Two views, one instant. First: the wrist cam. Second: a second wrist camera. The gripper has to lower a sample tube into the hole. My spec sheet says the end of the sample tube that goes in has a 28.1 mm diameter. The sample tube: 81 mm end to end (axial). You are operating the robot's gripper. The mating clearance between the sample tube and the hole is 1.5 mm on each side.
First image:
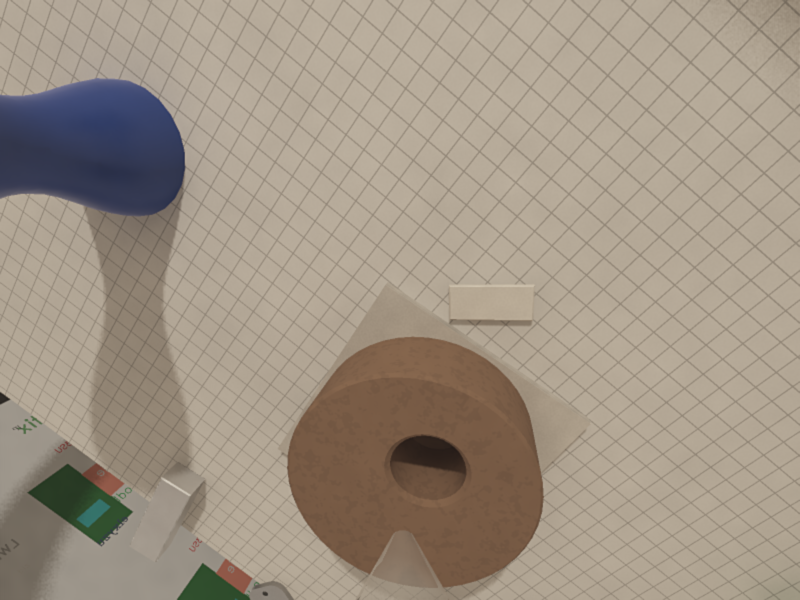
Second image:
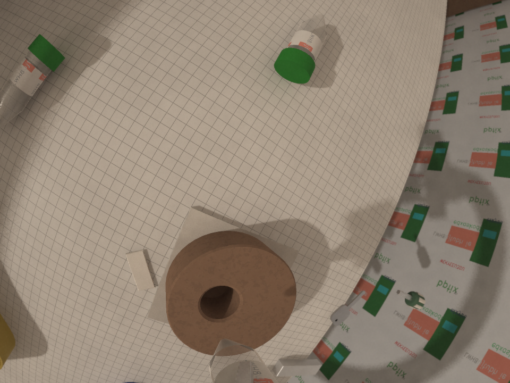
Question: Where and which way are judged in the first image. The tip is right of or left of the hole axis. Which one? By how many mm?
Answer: left, 3.7 mm
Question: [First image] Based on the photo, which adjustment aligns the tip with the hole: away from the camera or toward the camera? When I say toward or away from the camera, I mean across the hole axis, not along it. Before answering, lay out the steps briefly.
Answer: The first image: tip at [402, 539], hole at [427, 471]
The second image: tip at [224, 343], hole at [220, 304]
Let g be the gap along the axis, d the offset away from the first image's camera, and s the offset to the right in the first image
s ≈ -3.7 mm
In the first image it looks 20.5 mm out along the axis: 0.64 g + 0.77 d + 0.01 s = 20.5
In the second image it looks -7.6 mm across the axis (right is positive): 0.95 d + 0.3 s = -7.6
Solving: g = 40.3 mm, d = -6.8 mm
Answer: away
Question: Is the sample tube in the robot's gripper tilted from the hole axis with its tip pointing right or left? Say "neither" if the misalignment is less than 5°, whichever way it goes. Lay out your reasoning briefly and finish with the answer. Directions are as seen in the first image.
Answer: Tip at [402, 539]
10 mm back along its center line: [402, 568]
If it were straight, that would be at [396, 567]
The difference has a component of 6.2 px right
At about 3.53 px/mm, that's 6.2 / 3.53 = 1.8 mm
Its back end leans asin(1.8 / 10) = 10° that way, so its tip points left
Answer: left
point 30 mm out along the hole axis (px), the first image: [416, 532]
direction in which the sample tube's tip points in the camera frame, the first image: [0.00, -0.33, 0.95]
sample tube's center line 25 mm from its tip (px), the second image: [235, 365]
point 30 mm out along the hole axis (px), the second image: [231, 327]
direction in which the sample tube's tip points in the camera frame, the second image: [-0.32, 0.05, 0.95]
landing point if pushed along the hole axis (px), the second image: [212, 309]
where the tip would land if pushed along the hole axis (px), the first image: [420, 455]
